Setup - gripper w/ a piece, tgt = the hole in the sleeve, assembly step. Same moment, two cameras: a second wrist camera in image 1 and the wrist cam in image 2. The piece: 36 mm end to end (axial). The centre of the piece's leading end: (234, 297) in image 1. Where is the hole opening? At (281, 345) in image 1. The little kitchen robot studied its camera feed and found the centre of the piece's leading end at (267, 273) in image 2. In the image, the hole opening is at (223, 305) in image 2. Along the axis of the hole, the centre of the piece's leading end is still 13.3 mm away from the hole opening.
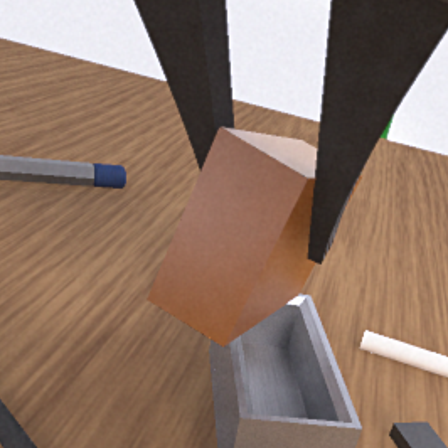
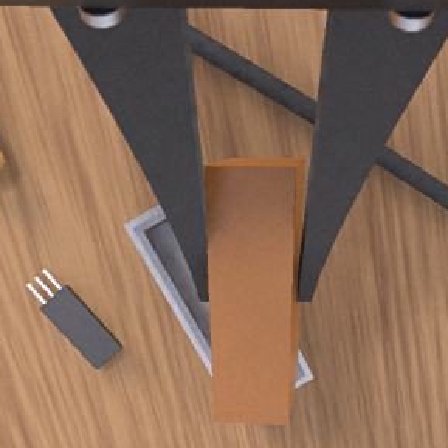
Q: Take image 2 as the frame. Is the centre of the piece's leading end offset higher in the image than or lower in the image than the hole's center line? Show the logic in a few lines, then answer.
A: Leading end at (267, 273), hole at (223, 305)
Gap along the axis ≈ 13.3 mm
Pushed straight in, it lands at (263, 271)
Its miss has a component of 34.2 px up in the image
Scale that way ≈ 3.48 px/mm
Offset = 34.2 / 3.48 = 9.8 mm
So: higher

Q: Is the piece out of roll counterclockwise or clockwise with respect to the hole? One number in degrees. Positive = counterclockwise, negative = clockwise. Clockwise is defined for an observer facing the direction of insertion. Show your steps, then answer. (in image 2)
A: Across its leading end, its midline runs from (234, 272) to (301, 274)
Matched to the hole, that would run from (238, 288) to (297, 257)
So it's rolled about 29° clockwise
So: -29

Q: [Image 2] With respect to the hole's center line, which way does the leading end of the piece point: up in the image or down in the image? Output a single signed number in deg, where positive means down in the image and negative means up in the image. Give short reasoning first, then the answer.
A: Leading end at (267, 273)
30 mm back along its center line: (253, 301)
If it were straight, that would be at (280, 278)
The difference has a component of 23.5 px down in the image
At about 4.54 px/mm, that's 23.5 / 4.54 = 5.2 mm
Its back end leans asin(5.2 / 30) = 10° that way, so its leading end points up in the image
So: -10

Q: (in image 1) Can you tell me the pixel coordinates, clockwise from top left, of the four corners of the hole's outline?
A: (234, 290), (300, 299), (342, 416), (255, 408)

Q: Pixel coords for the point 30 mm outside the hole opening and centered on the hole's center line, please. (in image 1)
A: (309, 236)

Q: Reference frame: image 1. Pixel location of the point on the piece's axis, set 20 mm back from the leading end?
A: (271, 222)

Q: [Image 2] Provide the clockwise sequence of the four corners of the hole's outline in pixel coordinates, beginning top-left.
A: (142, 231), (203, 195), (297, 373), (241, 404)

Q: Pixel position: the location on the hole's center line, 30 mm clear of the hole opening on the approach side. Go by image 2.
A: (227, 316)

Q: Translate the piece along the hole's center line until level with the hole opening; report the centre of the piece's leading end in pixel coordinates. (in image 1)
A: (225, 345)

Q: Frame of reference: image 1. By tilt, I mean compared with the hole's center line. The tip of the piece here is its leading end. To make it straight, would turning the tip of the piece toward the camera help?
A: No

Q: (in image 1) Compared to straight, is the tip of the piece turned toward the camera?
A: Yes

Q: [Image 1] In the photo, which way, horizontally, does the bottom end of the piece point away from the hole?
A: Left

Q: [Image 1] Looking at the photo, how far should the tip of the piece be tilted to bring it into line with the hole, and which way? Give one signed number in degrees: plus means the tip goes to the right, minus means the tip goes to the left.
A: 14°
